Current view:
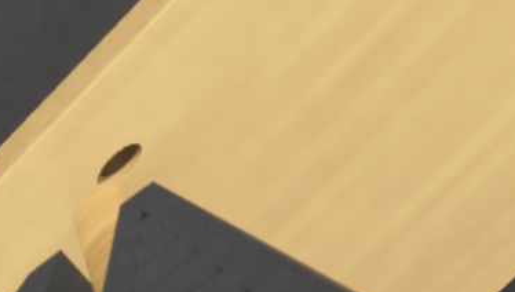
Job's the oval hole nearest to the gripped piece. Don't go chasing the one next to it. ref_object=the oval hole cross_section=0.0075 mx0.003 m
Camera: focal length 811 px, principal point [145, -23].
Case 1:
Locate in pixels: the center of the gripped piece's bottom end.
[94, 201]
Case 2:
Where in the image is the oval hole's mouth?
[119, 166]
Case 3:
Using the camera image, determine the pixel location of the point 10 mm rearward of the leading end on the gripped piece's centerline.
[106, 231]
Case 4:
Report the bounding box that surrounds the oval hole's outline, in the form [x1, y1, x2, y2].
[98, 144, 141, 187]
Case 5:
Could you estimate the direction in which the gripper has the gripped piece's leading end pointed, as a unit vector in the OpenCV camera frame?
[-0.19, -0.08, 0.98]
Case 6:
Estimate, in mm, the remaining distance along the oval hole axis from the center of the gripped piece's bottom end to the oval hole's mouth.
2 mm
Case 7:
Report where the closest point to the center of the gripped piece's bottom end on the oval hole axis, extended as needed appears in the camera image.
[120, 172]
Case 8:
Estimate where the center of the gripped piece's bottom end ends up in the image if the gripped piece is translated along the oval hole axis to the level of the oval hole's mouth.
[94, 193]
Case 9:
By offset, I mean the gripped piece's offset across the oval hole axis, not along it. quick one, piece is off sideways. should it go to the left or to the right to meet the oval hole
to the right
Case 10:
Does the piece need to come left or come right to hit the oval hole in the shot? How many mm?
Right, 3 mm
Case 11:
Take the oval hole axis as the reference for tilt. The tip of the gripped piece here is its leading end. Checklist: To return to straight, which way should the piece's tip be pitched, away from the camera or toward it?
The tip should be pitched 7° toward the camera.
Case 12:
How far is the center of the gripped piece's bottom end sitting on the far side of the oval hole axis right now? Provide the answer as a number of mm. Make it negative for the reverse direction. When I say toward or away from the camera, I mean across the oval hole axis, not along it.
4
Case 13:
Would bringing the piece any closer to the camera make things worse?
No
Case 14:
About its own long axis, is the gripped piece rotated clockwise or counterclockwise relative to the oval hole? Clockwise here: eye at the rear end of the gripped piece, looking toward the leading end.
clockwise
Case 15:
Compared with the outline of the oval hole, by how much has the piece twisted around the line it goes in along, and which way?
Clockwise, 9°.
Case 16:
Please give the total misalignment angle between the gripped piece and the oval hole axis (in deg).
11
